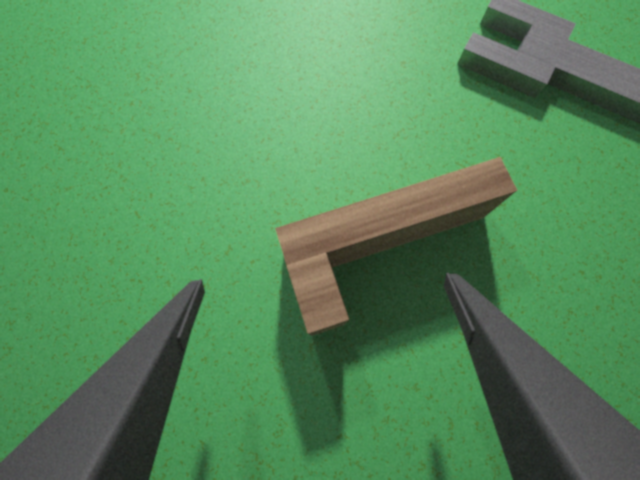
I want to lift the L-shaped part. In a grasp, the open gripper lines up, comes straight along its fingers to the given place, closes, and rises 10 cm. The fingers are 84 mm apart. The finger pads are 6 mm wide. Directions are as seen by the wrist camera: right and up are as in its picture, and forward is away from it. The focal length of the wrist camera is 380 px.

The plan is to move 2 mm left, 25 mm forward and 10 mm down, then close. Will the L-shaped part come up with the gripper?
Yes
